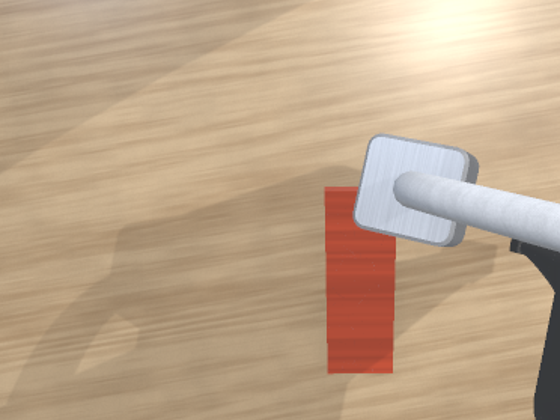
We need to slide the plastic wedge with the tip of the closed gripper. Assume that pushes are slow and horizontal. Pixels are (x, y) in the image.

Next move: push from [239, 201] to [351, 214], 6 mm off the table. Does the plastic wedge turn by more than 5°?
Yes.
